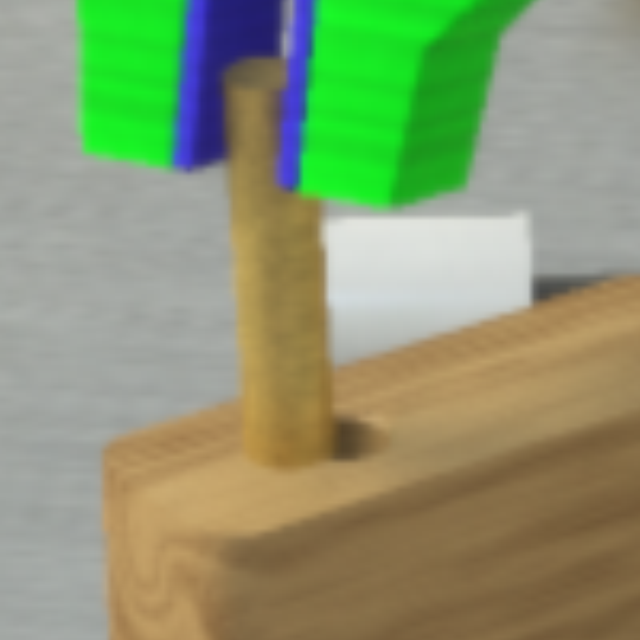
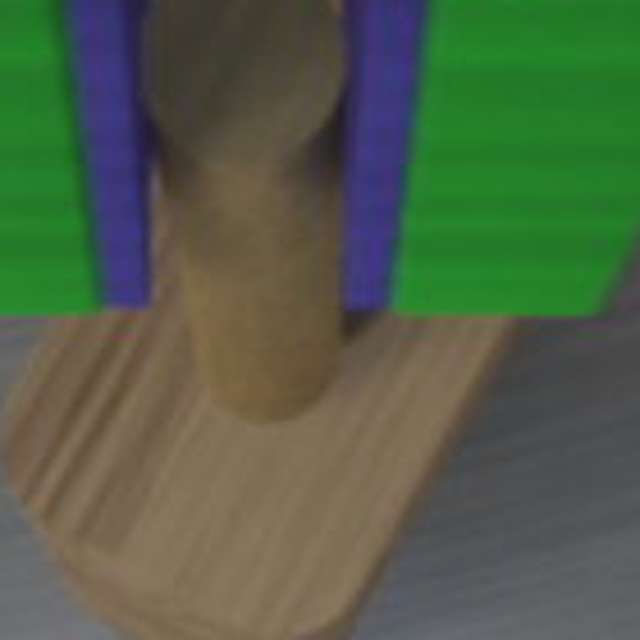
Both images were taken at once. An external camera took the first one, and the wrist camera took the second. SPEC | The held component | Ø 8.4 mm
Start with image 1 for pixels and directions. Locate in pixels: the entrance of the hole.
(340,435)
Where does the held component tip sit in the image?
(290,450)
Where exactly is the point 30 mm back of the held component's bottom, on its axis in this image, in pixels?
(272,147)
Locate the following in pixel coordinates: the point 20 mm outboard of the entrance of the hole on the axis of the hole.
(336,238)
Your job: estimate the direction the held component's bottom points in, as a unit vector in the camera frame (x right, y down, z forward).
[0.06, 0.94, 0.35]
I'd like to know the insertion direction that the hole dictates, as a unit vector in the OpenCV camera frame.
[0.03, 0.92, 0.38]
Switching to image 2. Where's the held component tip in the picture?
(269,353)
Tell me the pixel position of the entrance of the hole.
(312,266)
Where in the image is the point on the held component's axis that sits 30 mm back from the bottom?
(248,136)
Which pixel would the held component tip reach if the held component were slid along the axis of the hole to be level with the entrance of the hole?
(269,354)
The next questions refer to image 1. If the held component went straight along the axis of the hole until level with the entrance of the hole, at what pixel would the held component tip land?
(290,453)
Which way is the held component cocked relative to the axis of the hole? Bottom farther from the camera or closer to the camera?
Closer
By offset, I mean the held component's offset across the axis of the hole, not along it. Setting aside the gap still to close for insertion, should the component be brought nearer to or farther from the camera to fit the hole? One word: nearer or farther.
farther
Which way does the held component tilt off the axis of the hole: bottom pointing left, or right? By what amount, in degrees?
Right, 2°
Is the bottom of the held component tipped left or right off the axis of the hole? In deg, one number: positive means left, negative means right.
-2
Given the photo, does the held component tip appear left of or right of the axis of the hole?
Left
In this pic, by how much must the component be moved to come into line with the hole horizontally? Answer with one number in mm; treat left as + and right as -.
-4.6 mm
